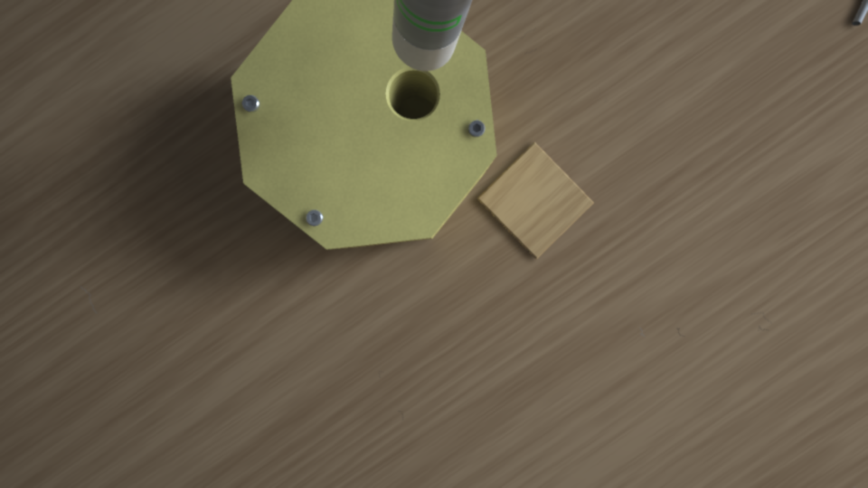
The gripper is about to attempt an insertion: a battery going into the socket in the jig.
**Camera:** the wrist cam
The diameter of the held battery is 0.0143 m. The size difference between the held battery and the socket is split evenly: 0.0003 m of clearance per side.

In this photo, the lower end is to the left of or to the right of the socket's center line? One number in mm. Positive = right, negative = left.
4.3
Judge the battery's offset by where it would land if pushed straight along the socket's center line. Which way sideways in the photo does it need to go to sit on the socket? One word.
left
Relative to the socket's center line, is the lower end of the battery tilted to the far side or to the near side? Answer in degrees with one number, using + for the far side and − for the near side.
-1
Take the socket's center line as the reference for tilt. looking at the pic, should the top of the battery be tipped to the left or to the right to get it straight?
left
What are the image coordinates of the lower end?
x=423, y=40
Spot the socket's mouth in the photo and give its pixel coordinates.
x=412, y=93
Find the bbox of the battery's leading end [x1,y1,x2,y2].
[392, 8, 454, 71]
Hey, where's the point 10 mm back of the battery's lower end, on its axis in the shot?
x=428, y=16
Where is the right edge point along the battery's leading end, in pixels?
x=454, y=39
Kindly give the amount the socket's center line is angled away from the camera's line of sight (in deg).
19°
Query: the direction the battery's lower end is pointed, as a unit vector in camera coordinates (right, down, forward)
[-0.14, 0.02, 0.99]
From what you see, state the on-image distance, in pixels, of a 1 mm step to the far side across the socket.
3.3
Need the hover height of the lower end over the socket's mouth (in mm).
34.6 mm
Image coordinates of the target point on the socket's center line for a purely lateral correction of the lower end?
x=404, y=42
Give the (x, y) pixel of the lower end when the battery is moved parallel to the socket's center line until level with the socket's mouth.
x=427, y=92
